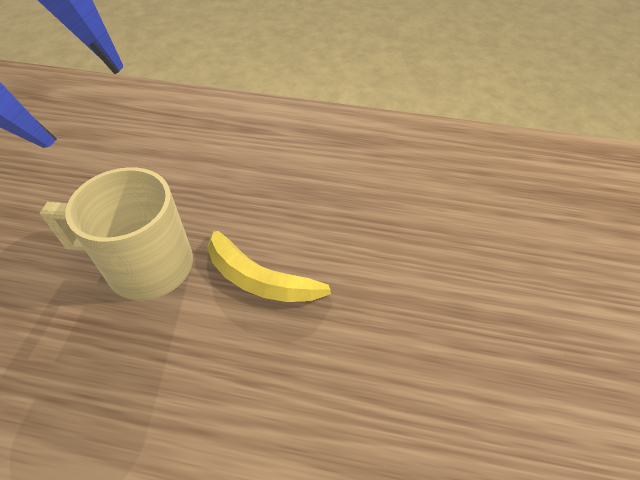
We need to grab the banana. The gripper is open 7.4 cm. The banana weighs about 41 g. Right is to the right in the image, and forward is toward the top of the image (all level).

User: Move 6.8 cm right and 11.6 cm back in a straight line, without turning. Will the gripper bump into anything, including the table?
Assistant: No.
